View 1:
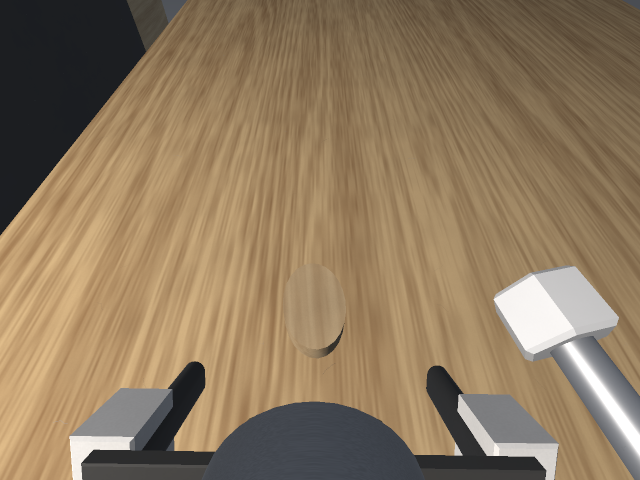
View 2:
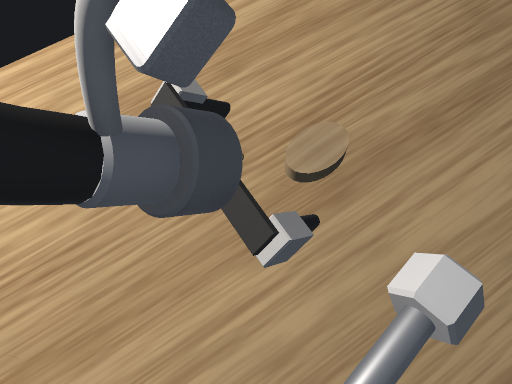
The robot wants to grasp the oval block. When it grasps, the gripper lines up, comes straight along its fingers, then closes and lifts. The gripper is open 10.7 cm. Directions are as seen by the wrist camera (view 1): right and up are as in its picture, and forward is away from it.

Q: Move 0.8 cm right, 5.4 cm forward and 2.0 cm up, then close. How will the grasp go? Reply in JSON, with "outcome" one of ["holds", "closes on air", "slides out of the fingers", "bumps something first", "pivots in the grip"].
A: {"outcome": "holds"}

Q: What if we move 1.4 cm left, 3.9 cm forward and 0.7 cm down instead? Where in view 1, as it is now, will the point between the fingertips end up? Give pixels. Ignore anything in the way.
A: (294, 362)

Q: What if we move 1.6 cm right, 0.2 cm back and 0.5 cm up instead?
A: (348, 370)
